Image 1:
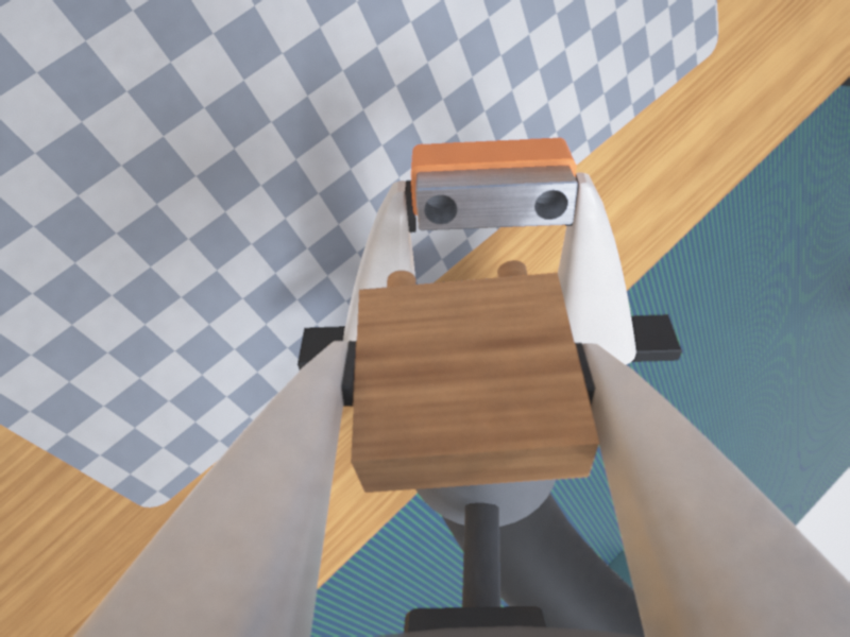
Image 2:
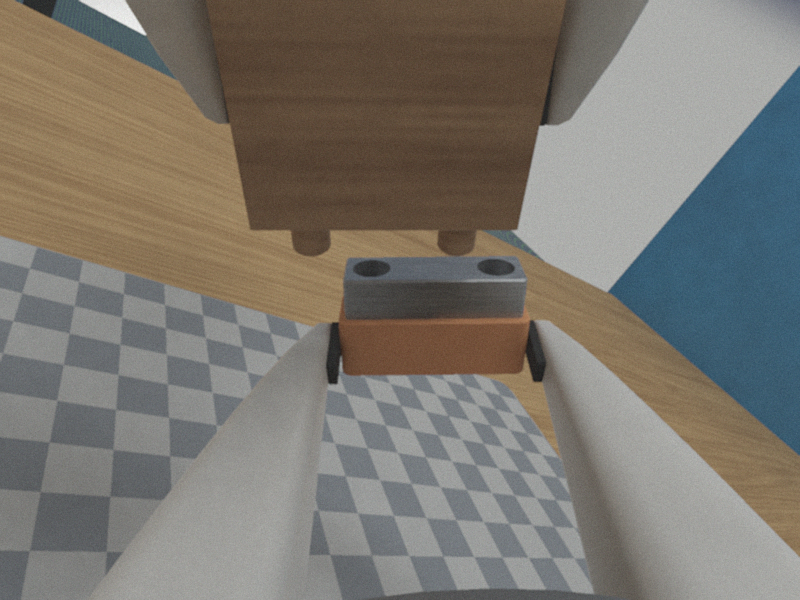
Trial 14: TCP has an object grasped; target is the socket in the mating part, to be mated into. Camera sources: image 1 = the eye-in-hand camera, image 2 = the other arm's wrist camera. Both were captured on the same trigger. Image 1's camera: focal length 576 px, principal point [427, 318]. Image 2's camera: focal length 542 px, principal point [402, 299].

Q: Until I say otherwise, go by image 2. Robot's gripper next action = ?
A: Tilt the object's rear end 2.3° left and 12.3° away from the camera, pivoting on its leading end. Twist it 2.1° clockwise, as seen from its rear end. Move the object 10.1 mm right and 12.2 mm away from the camera. Then push it straight in.

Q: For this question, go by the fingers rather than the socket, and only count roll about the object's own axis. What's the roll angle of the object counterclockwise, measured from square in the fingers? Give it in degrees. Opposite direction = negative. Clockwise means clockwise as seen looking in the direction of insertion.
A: 5.0

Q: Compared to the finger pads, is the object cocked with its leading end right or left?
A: left
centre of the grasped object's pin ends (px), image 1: [456, 273]
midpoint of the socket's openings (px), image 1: [495, 207]
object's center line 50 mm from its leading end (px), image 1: [474, 463]
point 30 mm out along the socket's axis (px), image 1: [508, 277]
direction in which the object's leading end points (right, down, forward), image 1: [-0.04, -0.78, 0.62]
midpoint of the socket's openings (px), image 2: [433, 267]
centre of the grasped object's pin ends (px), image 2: [384, 246]
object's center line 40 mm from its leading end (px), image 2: [386, 17]
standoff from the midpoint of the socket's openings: 10.6 mm
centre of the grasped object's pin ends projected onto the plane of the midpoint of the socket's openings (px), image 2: [385, 295]
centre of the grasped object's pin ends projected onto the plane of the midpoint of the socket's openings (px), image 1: [454, 250]

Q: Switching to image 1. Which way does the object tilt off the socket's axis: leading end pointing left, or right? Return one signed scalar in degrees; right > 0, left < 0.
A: -0.8
